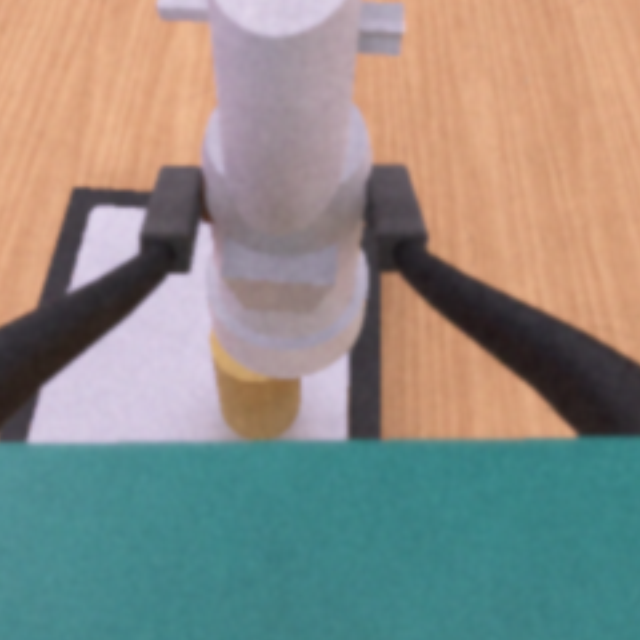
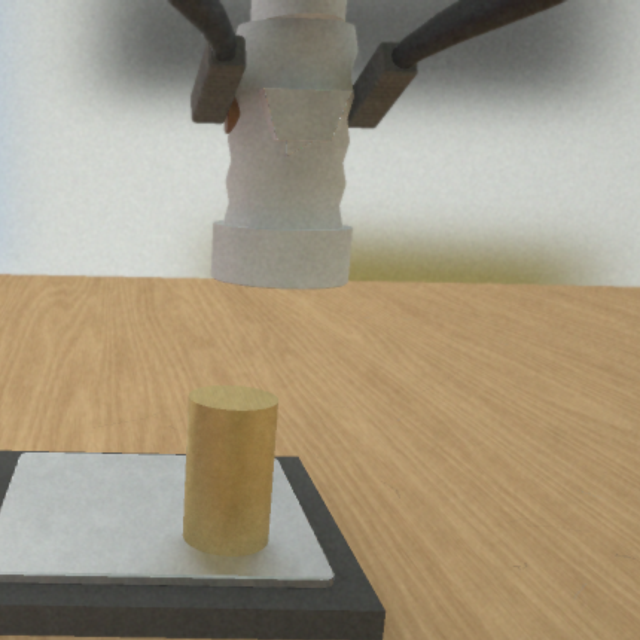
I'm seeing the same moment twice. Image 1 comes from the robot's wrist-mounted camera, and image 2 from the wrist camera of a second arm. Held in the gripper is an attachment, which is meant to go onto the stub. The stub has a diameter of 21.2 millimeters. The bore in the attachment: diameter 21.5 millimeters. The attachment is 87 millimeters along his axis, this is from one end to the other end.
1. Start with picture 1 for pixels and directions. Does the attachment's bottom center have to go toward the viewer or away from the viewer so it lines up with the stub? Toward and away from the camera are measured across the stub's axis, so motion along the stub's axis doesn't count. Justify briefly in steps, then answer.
Picture 1: bottom at (286, 305), stub at (256, 336)
Picture 2: bottom at (278, 279), stub at (233, 397)
Let g be the gap along the axis, d the offset away from picture 1's camera, and s the offset to the right in picture 1
s ≈ 6.5 mm
In picture 1 it looks 5.5 mm out along the axis: 0.44 g + 0.9 d - 0.03 s = 5.5
In picture 2 it looks 26.4 mm out along the axis: 0.96 g + 0.27 d + 0.07 s = 26.4
Solving: g = 29.3 mm, d = -8.0 mm
Final answer: Away
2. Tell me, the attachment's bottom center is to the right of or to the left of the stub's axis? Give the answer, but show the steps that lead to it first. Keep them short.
Bottom at (286, 305), stub at (256, 336)
Gap along the axis ≈ 29.3 mm
Pushed straight on, it lands at (286, 369)
Its miss has a component of 29.2 px to the right
Scale that way ≈ 4.47 px/mm
Offset = 29.2 / 4.47 = 6.5 mm
Final answer: Right
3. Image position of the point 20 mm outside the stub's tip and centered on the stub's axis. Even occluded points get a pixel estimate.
(253, 293)
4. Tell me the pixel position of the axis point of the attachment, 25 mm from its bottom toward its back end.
(286, 234)
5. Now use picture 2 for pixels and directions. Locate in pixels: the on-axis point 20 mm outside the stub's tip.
(238, 313)
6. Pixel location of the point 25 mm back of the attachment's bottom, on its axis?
(286, 161)
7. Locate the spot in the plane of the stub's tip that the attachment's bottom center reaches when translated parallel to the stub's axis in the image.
(269, 406)
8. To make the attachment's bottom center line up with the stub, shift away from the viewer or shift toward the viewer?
Away
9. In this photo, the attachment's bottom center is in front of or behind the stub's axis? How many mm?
6.0 mm in front
